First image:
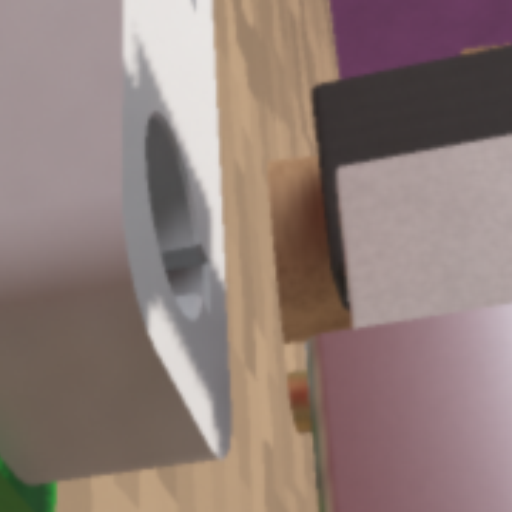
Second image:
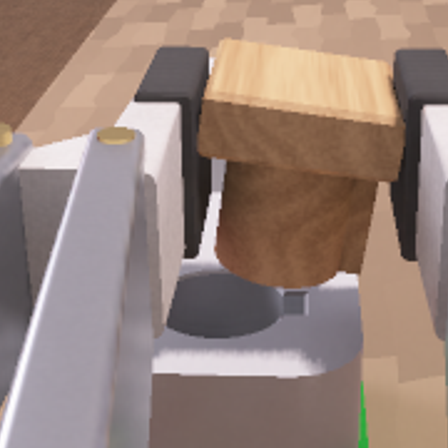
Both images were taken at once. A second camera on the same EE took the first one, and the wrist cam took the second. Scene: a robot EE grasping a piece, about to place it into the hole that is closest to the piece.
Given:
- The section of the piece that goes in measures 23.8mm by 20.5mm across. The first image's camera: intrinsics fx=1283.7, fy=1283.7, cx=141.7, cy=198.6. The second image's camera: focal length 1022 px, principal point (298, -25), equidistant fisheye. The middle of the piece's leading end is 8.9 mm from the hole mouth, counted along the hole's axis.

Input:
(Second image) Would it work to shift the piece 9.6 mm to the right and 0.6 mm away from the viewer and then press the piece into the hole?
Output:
No. That move goes the wrong way. Swing the piece's back end 8 degrees to the left, pivoting on its leading end. Shift the piece 9.6 mm to the left and 0.6 mm away from the viewer. Then push it straight in.
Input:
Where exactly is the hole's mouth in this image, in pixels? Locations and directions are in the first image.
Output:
(175, 215)
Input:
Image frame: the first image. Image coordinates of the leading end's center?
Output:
(275, 251)
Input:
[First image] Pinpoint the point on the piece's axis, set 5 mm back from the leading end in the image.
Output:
(320, 248)
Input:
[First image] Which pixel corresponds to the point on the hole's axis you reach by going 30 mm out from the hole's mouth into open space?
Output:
(458, 163)
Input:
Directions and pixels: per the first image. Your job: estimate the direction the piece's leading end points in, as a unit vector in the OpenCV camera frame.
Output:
[-0.99, 0.09, 0.12]
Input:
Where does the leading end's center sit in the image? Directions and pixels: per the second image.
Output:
(277, 256)
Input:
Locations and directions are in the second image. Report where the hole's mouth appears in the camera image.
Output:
(219, 301)
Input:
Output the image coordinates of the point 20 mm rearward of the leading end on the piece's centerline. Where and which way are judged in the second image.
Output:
(295, 143)
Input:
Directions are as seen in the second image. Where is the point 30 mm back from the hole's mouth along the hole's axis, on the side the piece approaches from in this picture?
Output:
(215, 134)
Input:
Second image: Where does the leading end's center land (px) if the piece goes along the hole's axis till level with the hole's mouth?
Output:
(277, 303)
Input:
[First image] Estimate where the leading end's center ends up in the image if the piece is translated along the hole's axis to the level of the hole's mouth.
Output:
(198, 265)
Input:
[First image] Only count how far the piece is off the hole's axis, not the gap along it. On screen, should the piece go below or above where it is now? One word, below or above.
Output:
above
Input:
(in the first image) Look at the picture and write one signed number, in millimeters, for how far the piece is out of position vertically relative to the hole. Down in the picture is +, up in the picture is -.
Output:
+5.9 mm
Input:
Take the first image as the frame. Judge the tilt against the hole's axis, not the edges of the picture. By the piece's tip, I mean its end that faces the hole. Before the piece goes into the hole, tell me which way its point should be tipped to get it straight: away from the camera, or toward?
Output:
Away
